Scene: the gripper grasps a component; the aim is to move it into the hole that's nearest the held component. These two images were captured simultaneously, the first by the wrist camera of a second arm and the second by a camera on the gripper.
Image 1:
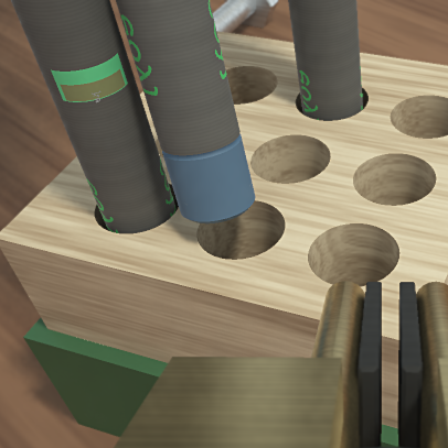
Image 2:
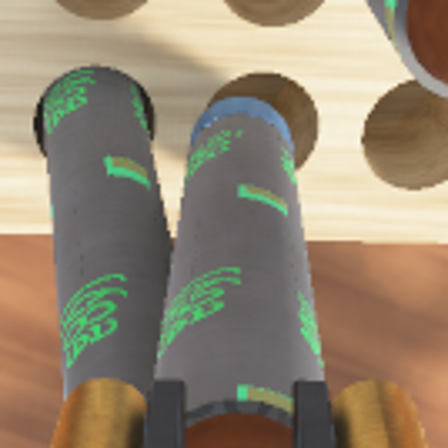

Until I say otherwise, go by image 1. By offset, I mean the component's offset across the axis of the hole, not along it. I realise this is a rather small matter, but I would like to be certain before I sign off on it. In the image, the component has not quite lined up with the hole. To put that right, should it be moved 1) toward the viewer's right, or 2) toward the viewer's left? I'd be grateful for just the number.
1

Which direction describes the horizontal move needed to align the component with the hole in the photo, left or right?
Right

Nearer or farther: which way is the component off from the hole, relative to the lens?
Farther

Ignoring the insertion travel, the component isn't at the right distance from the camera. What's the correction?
Bring it closer to the camera.

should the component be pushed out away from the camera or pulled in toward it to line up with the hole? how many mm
pulled in toward the camera, 2 mm

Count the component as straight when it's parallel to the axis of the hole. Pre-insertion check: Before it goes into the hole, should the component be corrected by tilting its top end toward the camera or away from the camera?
Its top end should be tilted 13° toward the camera.
